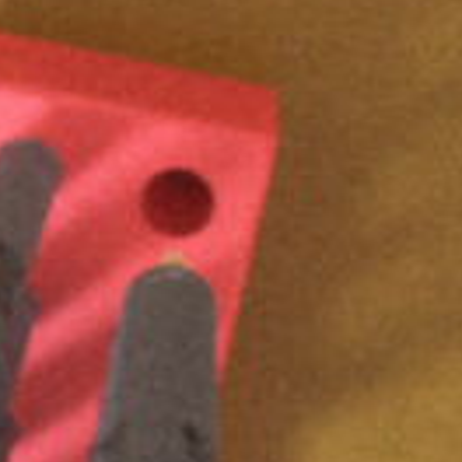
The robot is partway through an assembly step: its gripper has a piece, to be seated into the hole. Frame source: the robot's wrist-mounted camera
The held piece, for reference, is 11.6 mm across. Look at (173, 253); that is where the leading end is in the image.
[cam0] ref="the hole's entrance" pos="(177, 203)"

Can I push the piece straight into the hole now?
Not yet. Swing the piece's tail end 5.7 degrees further from the camera, pivoting on its leading end. Shift the piece 6.8 mm further from the camera. Then guide it straight in.
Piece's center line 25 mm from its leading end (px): (167, 323)
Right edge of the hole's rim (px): (215, 208)
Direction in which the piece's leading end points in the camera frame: [0.00, -0.29, 0.96]
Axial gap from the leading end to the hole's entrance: 33.7 mm
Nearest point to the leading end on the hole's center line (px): (164, 298)
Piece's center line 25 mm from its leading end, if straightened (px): (161, 341)
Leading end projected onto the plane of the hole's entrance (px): (185, 163)
